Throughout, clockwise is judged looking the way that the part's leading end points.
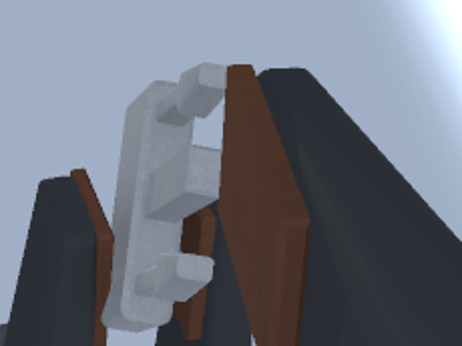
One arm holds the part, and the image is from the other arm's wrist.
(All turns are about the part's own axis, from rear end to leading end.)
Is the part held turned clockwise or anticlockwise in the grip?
anticlockwise
